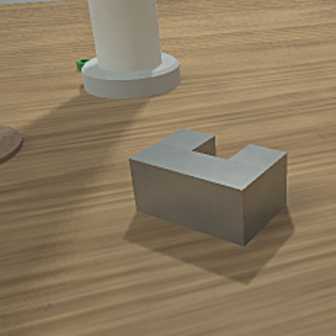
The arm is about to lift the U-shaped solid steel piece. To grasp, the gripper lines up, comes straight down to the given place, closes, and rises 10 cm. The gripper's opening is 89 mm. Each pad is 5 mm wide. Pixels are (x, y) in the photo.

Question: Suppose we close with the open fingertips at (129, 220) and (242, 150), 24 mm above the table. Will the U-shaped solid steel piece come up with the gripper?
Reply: Yes.
